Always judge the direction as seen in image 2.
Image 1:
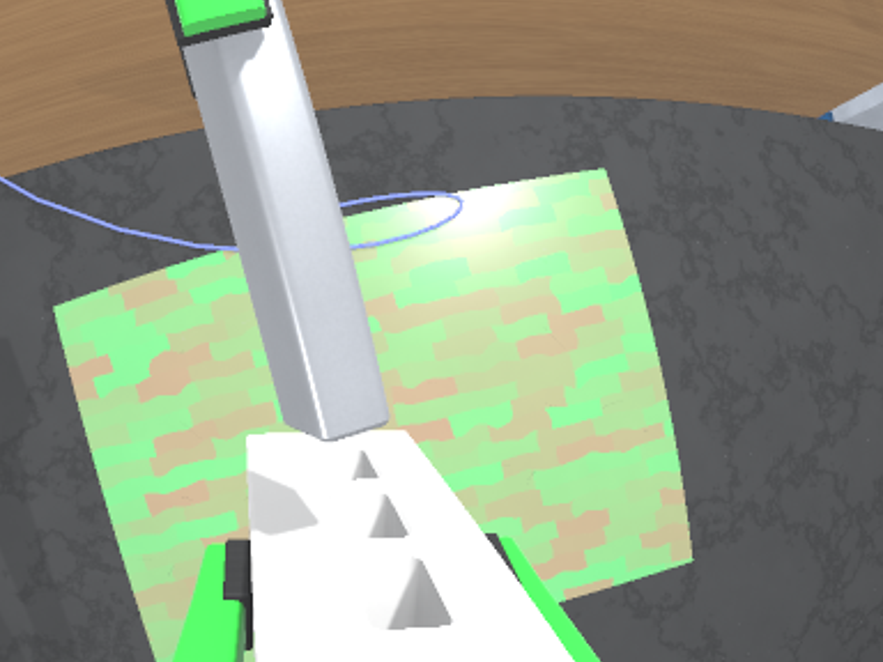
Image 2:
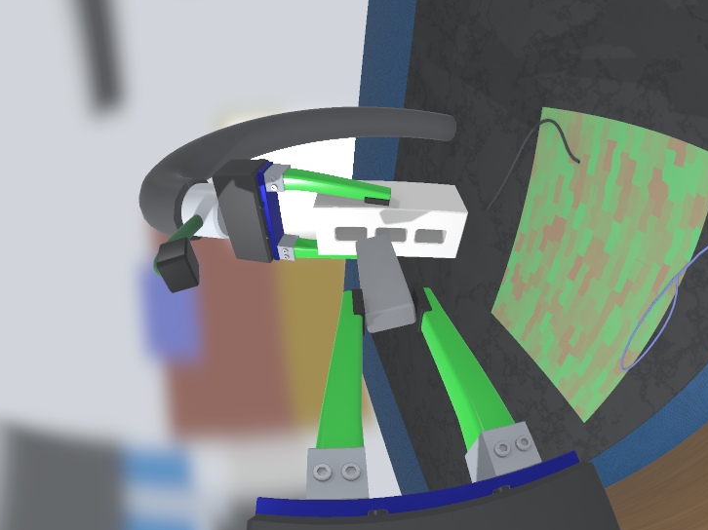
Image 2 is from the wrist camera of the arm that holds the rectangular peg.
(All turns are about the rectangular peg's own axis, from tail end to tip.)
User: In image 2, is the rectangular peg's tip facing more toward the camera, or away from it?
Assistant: Away

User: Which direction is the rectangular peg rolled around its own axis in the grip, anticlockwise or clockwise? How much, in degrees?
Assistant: Anticlockwise, 14°

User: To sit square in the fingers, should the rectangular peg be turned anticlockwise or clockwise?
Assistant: Clockwise
